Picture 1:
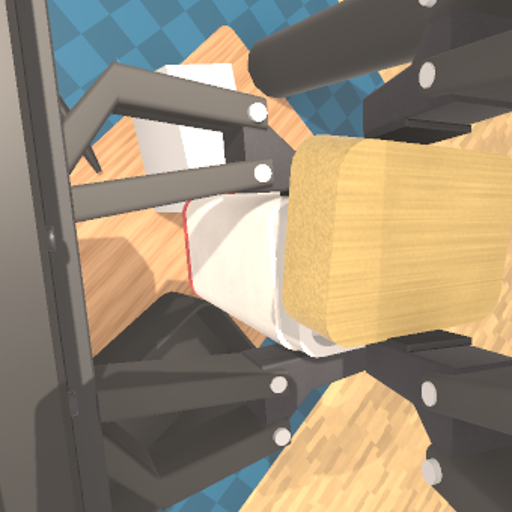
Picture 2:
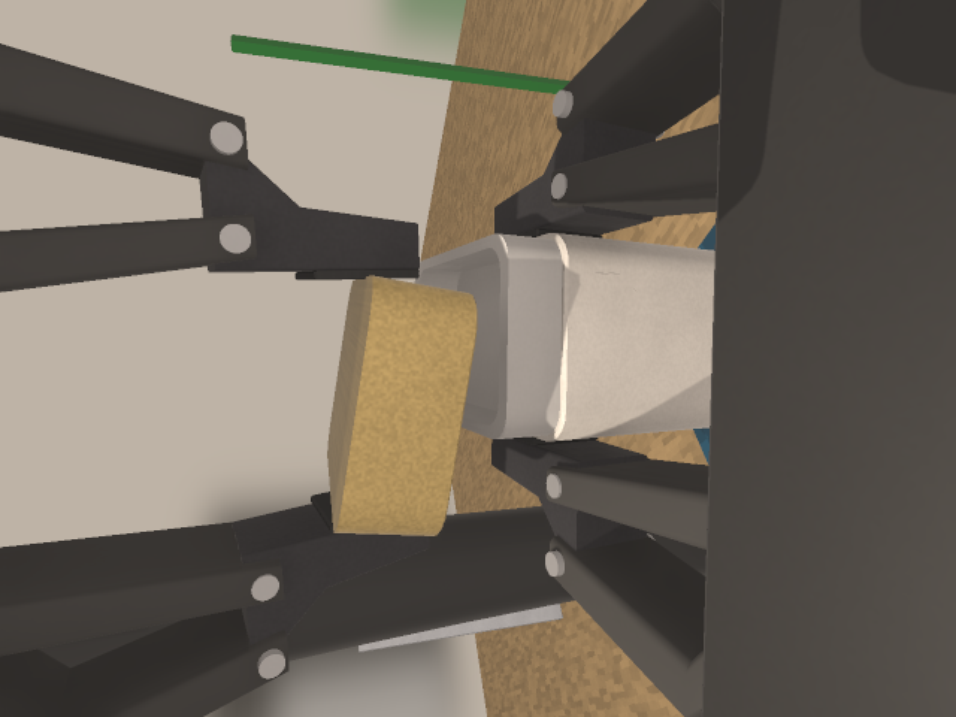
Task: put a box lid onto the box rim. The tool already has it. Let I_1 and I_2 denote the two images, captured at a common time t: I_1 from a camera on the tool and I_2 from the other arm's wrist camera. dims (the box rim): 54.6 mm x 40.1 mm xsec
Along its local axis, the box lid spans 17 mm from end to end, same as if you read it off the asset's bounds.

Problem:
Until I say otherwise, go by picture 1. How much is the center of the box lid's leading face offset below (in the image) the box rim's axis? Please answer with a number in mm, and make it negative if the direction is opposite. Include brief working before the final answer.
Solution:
Leading end at (383, 229), box rim at (386, 270)
Gap along the axis ≈ 7.9 mm
Pushed straight on, it lands at (367, 228)
Its miss has a component of 39.0 px up in the image
Scale that way ≈ 3.68 px/mm
Offset = 39.0 / 3.68 = 10.6 mm
=> -10.6
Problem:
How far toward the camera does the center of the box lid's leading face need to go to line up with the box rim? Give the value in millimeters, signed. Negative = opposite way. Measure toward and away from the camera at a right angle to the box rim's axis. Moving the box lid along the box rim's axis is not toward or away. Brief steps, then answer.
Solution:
Picture 1: leading end at (383, 229), box rim at (386, 270)
Picture 2: leading end at (427, 393), box rim at (451, 336)
Let g be the gap along the axis, d the offset away from picture 1's camera, and s the offset downward in picture 1
s ≈ -10.6 mm
In picture 1 it looks -2.8 mm out along the axis: 0.57 g + 0.82 d + 0.05 s = -2.8
In picture 2 it looks 5.2 mm out along the axis: 0.93 g + 0.37 d - 0.09 s = 5.2
Solving: g = 7.8 mm, d = -8.2 mm
=> -8.2
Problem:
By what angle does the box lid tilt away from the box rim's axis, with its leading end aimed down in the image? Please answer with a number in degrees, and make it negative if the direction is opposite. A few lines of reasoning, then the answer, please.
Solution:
Leading end at (383, 229)
10 mm back along its center line: (411, 237)
If it were straight, that would be at (407, 232)
The difference has a component of 4.2 px down in the image
At about 4.16 px/mm, that's 4.2 / 4.16 = 1.0 mm
Its tail end leans asin(1.0 / 10) = 6° that way, so its leading end points up in the image
=> -6
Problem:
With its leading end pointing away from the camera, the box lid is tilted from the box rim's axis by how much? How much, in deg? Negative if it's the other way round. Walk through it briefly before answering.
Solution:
Leading end at (383, 229)
10 mm back along its center line: (411, 237)
If it were straight, that would be at (407, 232)
The difference has a component of 5.3 px away from the camera
At about 3.34 px/mm, that's 5.3 / 3.34 = 1.6 mm
Its tail end leans asin(1.6 / 10) = 9° that way, so its leading end points toward the camera
=> -9
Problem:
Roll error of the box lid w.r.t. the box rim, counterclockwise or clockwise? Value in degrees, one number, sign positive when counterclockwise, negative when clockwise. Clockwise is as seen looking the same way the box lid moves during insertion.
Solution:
-5
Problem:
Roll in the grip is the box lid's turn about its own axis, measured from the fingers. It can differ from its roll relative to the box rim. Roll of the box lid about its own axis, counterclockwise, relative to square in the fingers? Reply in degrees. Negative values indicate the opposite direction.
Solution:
1
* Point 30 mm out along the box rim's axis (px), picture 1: (459, 286)
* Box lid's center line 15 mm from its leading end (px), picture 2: (356, 385)
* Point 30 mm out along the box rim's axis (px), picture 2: (317, 335)
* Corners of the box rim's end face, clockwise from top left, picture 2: (414, 263), (509, 228), (506, 444), (413, 408)
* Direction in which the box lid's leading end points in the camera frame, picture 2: [0.94, 0.13, 0.31]
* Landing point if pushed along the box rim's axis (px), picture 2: (460, 392)
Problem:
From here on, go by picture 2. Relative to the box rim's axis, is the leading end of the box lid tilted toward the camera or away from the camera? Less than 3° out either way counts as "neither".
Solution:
Toward
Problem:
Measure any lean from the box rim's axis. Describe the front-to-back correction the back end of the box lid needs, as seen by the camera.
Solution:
Leaning toward the camera
